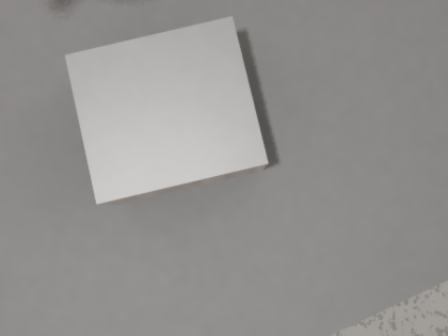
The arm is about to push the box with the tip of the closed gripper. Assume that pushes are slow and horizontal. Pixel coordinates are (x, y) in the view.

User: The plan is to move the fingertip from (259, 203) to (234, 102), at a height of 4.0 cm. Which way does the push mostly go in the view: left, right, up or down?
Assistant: up

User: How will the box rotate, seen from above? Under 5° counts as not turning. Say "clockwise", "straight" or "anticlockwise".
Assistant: anticlockwise
